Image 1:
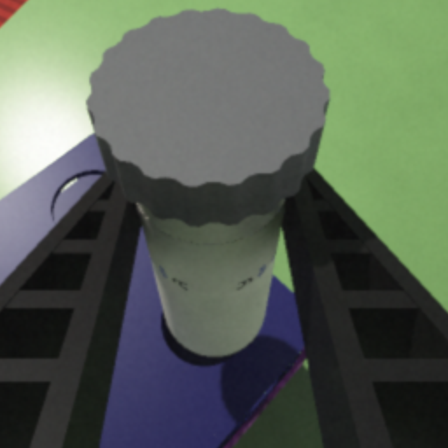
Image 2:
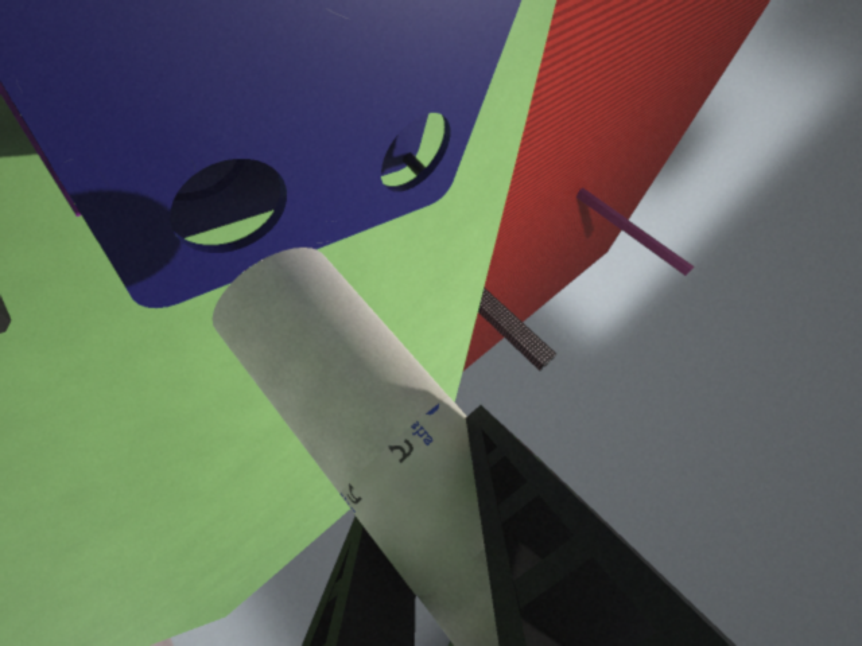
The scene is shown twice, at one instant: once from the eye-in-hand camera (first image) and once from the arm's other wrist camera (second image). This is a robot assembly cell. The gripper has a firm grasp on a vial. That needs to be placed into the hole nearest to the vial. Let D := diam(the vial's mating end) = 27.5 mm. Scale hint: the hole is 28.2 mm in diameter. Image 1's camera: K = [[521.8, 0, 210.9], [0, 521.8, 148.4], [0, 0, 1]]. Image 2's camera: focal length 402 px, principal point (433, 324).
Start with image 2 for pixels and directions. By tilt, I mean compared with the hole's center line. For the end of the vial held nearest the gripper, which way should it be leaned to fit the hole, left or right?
left
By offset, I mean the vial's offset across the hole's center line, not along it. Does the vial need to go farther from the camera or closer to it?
Farther from the camera, by 1.6 mm.
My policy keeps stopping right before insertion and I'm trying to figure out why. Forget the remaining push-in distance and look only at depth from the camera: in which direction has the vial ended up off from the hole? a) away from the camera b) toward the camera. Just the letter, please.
b
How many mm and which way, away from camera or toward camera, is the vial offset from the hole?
1.6 mm toward the camera.
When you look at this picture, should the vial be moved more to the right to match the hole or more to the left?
right
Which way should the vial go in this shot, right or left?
It should go right.
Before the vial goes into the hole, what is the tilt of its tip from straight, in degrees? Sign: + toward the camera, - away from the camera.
+2.6°
